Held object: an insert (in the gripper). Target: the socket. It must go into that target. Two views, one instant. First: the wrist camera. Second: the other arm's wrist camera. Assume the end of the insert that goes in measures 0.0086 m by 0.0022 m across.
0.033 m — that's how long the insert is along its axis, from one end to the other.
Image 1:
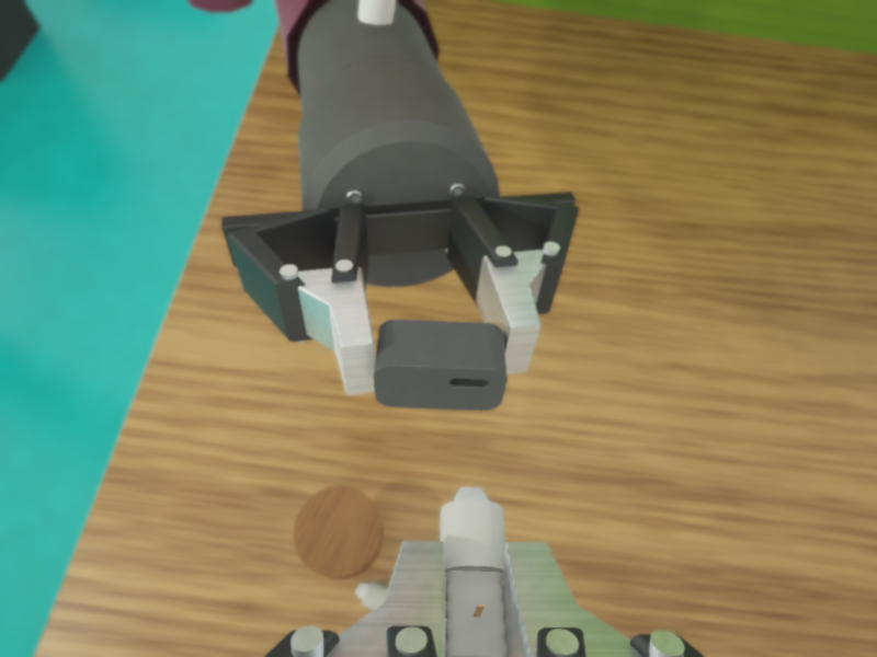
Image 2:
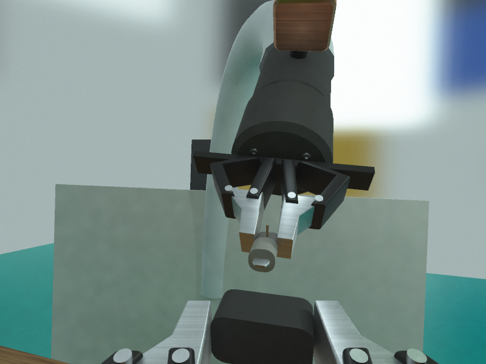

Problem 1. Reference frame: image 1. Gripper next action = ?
It's lined up and straight, so guide it straight in.
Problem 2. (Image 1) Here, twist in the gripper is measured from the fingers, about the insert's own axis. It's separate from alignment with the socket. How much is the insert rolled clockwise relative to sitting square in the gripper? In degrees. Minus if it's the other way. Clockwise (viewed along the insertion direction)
3
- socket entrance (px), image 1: [469, 383]
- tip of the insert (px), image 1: [470, 488]
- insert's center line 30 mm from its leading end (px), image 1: [475, 639]
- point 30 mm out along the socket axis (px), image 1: [473, 492]
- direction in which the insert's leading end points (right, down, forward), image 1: [0.01, -0.75, 0.66]
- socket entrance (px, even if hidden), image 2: [247, 304]
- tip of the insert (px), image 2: [259, 266]
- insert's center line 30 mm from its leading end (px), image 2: [267, 239]
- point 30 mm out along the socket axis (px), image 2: [259, 264]
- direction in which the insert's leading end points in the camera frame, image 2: [-0.21, 0.26, -0.94]
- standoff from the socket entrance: 28.9 mm
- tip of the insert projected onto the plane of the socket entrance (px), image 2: [248, 305]
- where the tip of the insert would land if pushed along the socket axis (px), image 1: [467, 384]
